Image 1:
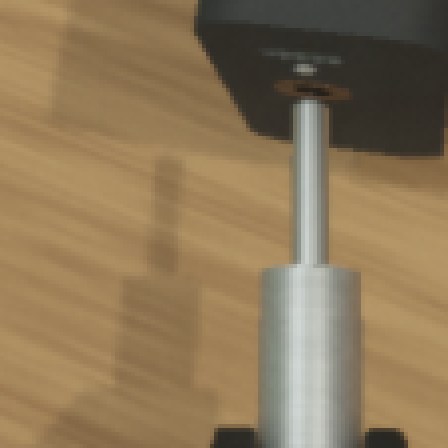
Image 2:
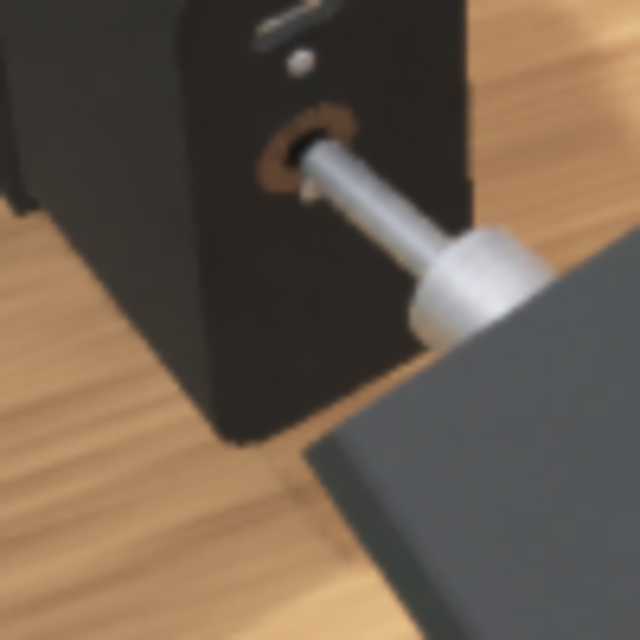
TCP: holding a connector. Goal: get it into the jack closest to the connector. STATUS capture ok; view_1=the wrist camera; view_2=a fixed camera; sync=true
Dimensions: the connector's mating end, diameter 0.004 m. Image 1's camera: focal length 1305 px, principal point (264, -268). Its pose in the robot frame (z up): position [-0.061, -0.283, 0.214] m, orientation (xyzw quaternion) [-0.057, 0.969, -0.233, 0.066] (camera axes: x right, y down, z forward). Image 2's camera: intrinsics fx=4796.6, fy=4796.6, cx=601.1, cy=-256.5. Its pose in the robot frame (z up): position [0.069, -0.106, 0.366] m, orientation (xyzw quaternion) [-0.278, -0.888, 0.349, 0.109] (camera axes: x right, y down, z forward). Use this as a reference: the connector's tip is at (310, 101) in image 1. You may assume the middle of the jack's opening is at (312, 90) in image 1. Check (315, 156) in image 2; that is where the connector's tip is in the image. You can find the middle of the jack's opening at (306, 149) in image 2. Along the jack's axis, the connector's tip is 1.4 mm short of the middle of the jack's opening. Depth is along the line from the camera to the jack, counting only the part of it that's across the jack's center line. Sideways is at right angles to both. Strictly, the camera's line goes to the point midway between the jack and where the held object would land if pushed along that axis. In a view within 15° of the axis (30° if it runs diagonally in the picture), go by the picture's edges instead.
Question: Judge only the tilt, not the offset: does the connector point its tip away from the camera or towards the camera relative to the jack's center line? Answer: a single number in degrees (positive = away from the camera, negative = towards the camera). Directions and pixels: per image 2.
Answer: 0
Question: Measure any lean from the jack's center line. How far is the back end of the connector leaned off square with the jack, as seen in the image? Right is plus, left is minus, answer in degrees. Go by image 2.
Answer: 8°
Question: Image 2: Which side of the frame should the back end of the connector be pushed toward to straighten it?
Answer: Left
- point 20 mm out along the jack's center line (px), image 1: (289, 279)
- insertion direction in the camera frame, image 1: [0.14, -0.88, 0.44]
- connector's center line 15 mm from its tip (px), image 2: (437, 261)
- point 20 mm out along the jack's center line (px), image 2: (444, 316)
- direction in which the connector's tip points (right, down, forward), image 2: [-0.67, -0.50, 0.55]
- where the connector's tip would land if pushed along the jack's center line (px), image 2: (306, 144)
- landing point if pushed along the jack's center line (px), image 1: (311, 89)
